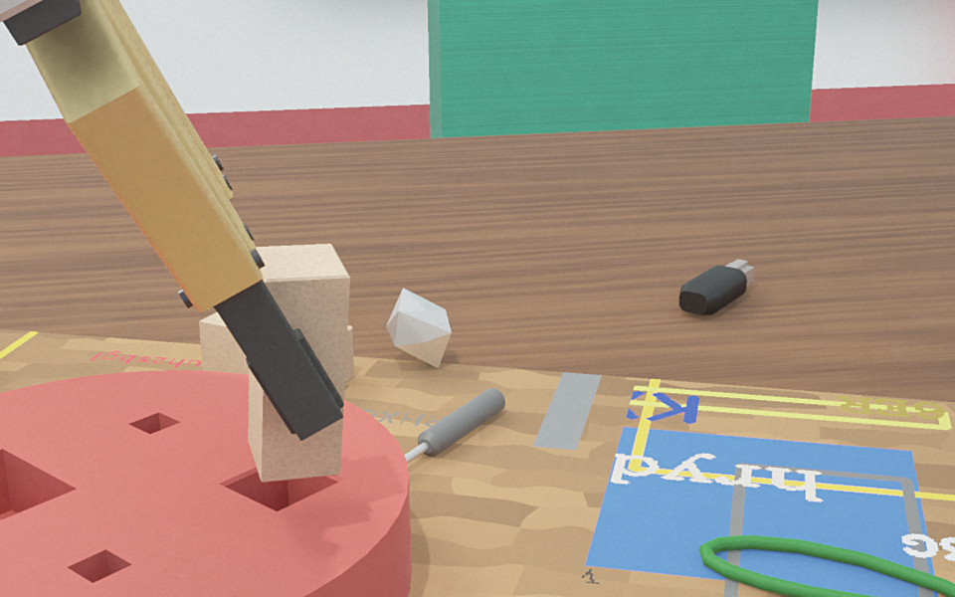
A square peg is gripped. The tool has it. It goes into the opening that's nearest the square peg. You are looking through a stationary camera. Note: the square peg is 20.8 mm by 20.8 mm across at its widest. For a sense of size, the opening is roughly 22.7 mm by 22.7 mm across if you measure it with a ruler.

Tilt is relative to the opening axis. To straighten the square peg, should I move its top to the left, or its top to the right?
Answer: Top to the left
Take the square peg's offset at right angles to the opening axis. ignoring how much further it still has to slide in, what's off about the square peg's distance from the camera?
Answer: it's too close
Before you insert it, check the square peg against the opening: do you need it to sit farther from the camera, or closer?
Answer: Farther
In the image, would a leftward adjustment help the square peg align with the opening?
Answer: Yes
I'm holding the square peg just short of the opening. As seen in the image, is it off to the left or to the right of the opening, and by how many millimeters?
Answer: To the right, 4 mm
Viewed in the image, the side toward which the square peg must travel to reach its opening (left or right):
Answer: Left
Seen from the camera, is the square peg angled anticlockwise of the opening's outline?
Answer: No
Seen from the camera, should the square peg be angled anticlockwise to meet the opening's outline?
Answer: Yes
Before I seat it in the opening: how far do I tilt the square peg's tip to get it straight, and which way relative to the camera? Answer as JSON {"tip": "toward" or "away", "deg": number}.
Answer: {"tip": "toward", "deg": 6}
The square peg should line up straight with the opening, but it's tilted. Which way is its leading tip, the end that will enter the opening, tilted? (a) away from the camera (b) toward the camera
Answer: a
